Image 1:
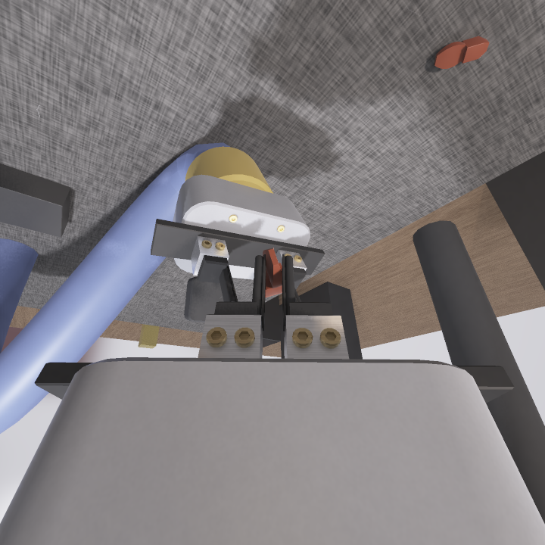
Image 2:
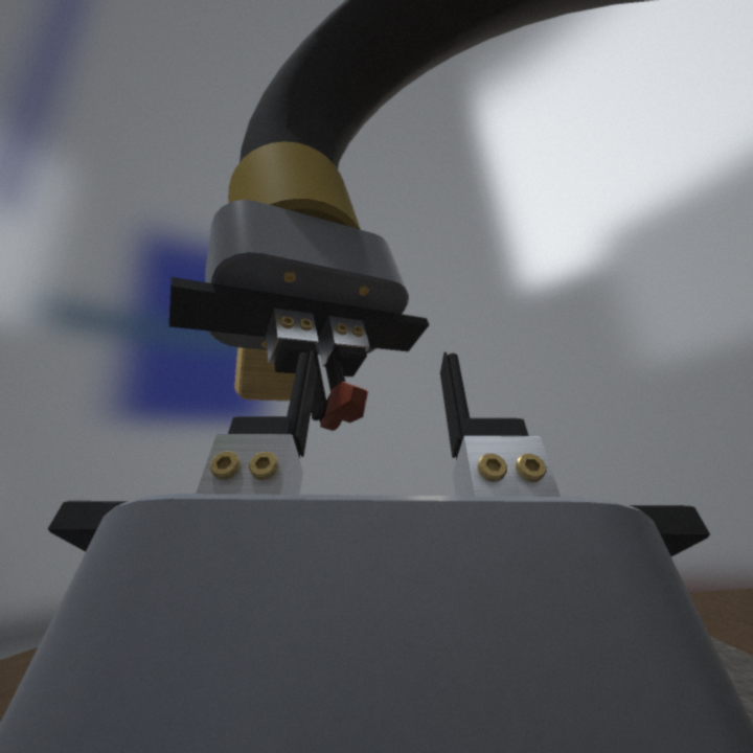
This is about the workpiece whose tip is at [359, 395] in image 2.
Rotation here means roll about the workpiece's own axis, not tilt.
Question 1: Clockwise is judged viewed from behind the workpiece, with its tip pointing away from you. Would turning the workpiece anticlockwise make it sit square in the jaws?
no
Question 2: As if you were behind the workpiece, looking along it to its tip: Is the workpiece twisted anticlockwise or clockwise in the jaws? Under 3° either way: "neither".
anticlockwise
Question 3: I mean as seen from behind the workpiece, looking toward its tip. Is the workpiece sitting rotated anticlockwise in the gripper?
yes
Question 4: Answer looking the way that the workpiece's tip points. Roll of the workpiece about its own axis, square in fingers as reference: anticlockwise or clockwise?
anticlockwise
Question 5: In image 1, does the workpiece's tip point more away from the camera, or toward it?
away
